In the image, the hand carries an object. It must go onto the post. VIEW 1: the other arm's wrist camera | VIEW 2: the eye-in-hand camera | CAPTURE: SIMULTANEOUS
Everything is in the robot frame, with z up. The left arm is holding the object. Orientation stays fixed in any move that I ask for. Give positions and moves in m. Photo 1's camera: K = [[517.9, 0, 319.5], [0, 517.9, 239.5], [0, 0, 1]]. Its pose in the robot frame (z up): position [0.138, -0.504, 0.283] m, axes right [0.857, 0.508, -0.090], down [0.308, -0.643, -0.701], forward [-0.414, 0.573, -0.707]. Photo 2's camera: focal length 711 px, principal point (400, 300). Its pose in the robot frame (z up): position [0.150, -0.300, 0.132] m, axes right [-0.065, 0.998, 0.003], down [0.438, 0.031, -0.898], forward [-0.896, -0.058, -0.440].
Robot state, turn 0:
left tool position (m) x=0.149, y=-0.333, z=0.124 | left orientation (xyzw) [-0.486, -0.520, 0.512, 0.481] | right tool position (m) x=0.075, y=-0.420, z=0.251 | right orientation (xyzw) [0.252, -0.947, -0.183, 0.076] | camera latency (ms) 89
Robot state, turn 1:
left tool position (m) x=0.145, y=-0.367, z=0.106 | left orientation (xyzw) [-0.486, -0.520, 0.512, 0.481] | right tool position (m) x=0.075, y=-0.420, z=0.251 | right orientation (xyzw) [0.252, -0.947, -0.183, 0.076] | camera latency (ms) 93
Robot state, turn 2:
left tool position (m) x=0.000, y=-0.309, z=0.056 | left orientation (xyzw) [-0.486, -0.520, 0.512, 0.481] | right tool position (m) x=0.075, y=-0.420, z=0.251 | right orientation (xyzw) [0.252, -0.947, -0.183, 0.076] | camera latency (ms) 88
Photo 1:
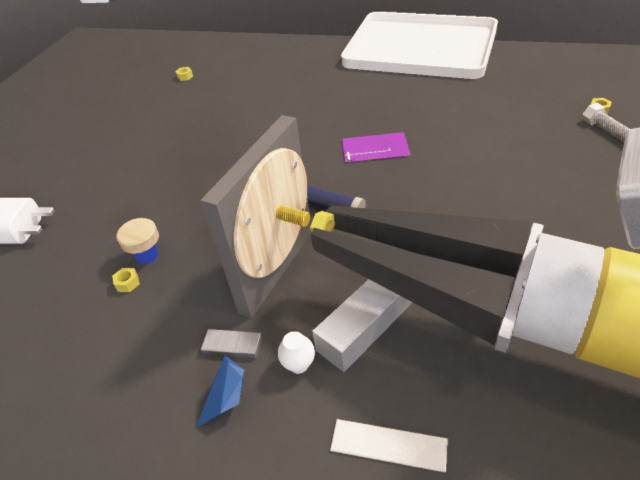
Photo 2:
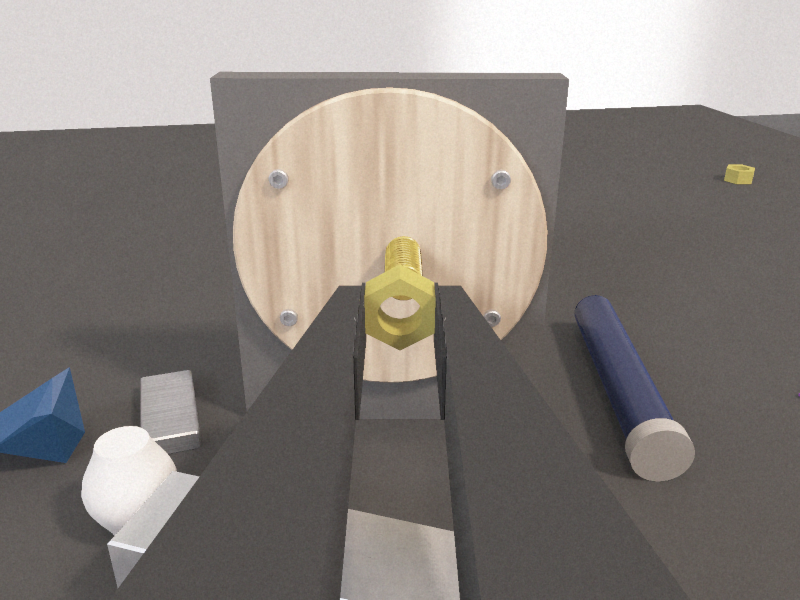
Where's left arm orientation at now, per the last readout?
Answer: [-0.486, -0.520, 0.512, 0.481]
